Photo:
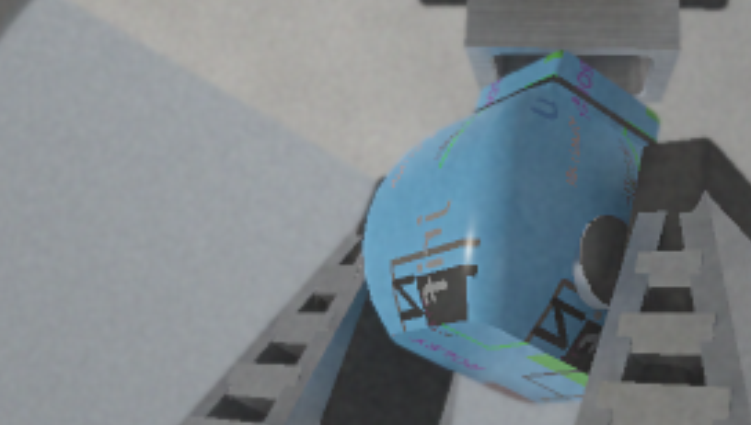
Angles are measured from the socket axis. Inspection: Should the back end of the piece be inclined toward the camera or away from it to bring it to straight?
The back end should be inclined 17° away from the camera.
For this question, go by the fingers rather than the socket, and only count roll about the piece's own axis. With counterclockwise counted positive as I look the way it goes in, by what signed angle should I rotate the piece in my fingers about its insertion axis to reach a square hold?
-15°
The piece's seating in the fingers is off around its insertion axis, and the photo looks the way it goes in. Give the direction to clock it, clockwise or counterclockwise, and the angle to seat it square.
clockwise, 15°
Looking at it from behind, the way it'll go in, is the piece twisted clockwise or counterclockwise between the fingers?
counterclockwise
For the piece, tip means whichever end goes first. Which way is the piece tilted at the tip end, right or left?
Right
